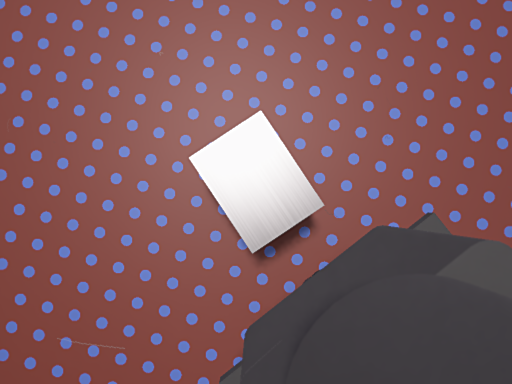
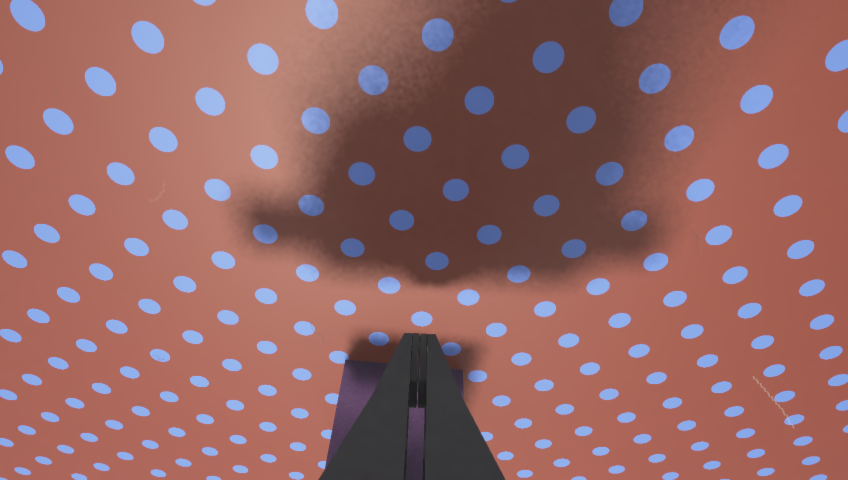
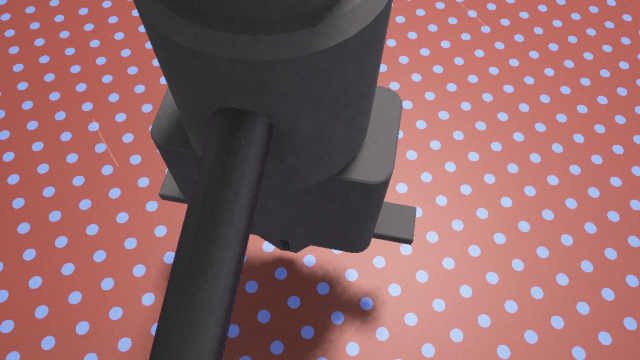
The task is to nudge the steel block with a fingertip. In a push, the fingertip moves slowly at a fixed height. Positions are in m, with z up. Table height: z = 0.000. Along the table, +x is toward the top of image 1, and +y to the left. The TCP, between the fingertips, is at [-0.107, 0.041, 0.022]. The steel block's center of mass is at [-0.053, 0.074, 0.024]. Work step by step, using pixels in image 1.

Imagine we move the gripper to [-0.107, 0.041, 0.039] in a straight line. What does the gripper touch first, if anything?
Path of the gripper's tip: [317, 284] to [323, 292]
Height above the table: 0.022 m to 0.039 m
Nothing is in the way.
Answer: Nothing
